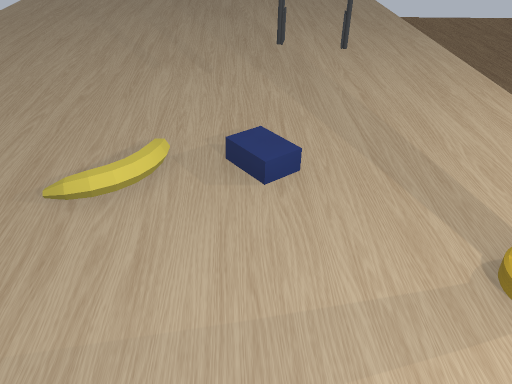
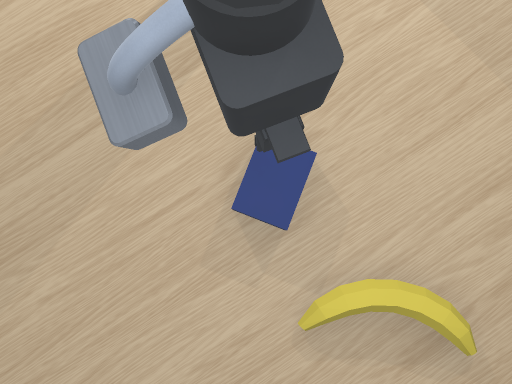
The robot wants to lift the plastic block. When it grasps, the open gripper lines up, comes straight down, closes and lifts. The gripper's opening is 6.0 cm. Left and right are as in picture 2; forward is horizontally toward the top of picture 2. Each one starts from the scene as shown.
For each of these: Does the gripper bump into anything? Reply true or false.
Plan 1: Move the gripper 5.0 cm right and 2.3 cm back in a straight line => false
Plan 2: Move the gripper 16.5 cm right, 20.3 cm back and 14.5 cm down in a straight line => true
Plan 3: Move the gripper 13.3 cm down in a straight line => true
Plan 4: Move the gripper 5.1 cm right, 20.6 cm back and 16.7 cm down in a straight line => true
